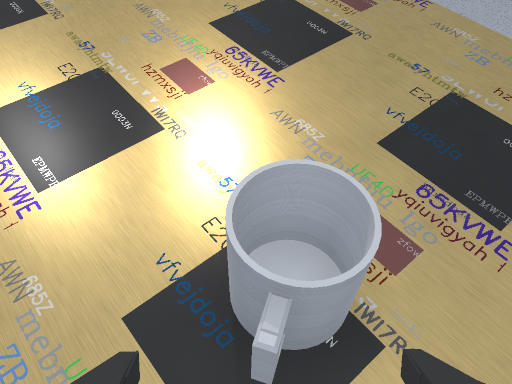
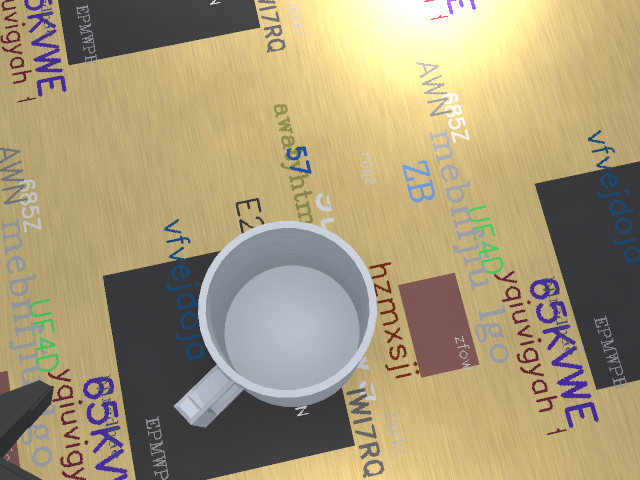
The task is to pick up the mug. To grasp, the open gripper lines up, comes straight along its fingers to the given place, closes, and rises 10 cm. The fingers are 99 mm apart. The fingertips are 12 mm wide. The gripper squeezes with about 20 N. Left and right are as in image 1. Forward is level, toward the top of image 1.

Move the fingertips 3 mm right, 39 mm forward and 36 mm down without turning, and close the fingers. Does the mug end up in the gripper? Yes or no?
Yes

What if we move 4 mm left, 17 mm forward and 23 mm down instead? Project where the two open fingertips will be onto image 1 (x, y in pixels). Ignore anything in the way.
(146, 341) and (369, 339)

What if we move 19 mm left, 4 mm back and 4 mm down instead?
(89, 377) and (351, 374)
